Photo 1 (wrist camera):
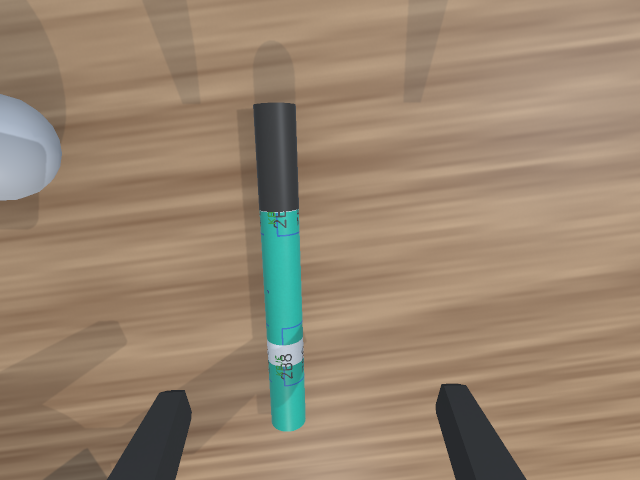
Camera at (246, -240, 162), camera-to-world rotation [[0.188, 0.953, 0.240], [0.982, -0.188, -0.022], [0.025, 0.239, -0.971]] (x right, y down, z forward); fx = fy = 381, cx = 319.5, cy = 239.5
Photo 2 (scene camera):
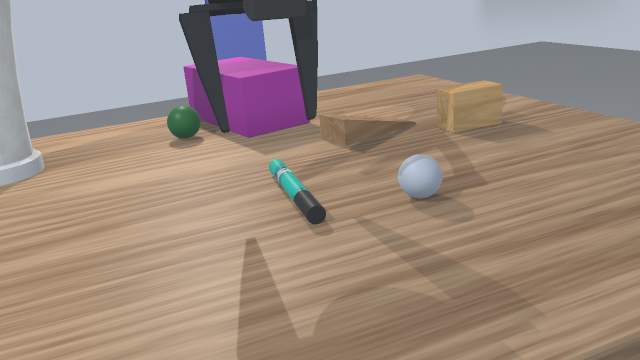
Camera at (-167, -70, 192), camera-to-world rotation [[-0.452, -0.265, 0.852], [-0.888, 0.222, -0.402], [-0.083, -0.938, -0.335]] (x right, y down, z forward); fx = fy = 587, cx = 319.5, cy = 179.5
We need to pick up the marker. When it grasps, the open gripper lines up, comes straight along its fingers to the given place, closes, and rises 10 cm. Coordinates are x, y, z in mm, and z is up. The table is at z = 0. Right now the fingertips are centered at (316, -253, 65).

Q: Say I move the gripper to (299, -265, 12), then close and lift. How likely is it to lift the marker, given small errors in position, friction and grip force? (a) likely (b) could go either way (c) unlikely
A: b

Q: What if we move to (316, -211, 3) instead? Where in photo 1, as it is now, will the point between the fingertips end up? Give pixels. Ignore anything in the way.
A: (404, 291)

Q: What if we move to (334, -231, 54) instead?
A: (390, 410)
